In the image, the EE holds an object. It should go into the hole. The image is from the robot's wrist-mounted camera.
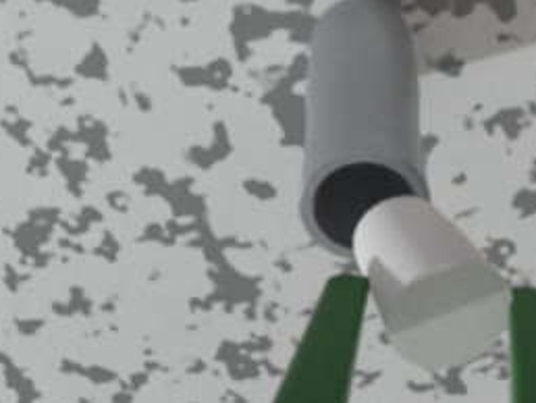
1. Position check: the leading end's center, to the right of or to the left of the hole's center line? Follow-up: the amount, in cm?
0.61 cm right
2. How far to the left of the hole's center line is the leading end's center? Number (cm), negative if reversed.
-0.61
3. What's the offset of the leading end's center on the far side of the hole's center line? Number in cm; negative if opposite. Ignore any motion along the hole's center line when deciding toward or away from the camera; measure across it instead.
0.17
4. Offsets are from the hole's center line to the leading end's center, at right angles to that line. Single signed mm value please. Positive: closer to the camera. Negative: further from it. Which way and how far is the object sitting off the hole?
-1.7
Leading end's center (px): x=400, y=238
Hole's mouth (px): x=364, y=207
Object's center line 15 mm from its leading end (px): x=426, y=279
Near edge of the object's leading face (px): x=398, y=197
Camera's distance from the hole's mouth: 17.8 cm
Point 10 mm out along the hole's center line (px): x=365, y=234
